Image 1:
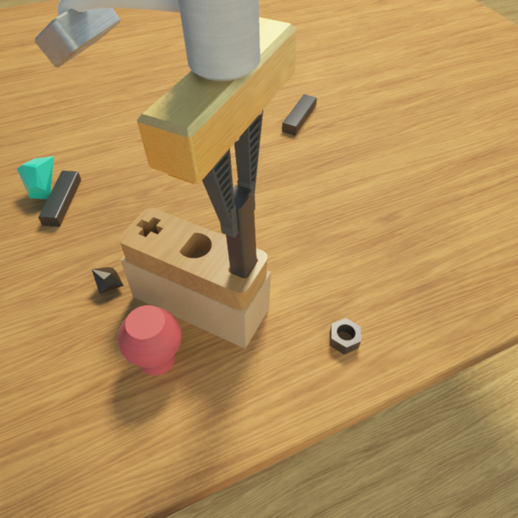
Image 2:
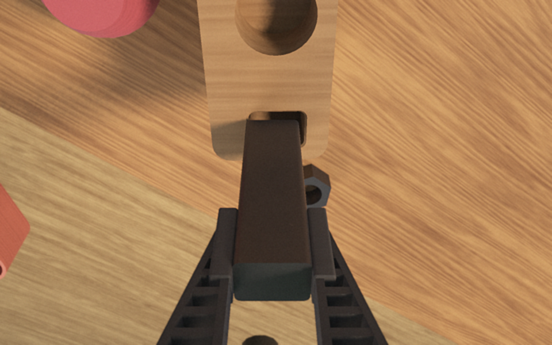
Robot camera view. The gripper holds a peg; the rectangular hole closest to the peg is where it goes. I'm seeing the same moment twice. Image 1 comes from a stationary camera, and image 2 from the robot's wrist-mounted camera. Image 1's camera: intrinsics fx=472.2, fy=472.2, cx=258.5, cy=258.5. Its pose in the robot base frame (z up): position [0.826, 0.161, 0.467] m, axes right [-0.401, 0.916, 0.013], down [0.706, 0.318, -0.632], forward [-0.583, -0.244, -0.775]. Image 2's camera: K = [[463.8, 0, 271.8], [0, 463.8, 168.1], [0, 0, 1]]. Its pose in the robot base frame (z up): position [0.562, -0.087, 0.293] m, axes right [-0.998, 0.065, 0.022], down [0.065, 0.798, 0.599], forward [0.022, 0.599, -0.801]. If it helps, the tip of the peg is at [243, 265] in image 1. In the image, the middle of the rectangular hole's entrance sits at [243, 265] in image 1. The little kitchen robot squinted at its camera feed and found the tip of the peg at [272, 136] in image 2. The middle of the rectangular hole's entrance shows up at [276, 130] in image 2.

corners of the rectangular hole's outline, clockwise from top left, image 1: [240, 252], [258, 259], [245, 278], [227, 271]
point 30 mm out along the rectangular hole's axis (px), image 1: [242, 245]
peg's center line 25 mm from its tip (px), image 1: [242, 249]
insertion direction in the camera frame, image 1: [-0.01, 0.63, 0.77]
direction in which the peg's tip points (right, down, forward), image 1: [0.03, 0.63, 0.78]
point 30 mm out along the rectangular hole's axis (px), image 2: [278, 167]
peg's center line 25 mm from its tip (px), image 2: [272, 164]
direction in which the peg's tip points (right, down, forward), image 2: [0.00, -0.57, 0.82]
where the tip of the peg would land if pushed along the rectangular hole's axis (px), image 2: [272, 133]
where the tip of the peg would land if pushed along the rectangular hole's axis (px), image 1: [243, 267]
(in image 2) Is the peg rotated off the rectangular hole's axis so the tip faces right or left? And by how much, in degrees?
1° right
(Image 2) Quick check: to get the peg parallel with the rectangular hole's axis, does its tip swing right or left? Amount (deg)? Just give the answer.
1° left
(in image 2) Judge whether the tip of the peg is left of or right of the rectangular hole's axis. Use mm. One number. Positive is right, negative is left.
-2
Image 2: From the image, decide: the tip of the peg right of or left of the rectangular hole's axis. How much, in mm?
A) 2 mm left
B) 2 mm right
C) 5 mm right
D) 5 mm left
A
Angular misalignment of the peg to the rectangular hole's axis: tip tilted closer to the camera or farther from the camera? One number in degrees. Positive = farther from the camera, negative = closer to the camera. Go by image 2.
2
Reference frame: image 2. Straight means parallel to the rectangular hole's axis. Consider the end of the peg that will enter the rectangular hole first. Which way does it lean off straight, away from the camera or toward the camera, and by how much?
Away from the camera, 2°
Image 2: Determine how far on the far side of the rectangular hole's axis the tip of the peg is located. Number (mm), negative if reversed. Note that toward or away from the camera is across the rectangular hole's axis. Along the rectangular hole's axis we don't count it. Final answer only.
2
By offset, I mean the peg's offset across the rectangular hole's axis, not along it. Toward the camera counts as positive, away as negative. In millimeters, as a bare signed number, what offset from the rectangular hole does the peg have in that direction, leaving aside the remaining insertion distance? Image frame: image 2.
-2
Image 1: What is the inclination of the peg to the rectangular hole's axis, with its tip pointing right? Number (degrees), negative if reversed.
2
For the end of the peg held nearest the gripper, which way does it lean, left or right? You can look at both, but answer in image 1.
left
